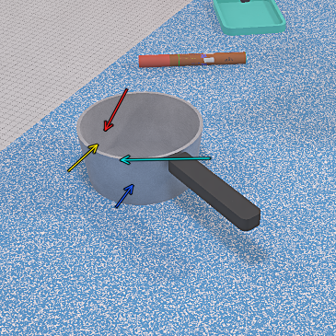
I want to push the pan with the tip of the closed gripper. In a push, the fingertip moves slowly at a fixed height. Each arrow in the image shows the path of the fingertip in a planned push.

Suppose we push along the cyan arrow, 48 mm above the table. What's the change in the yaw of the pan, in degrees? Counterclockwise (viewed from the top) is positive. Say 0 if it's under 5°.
-44
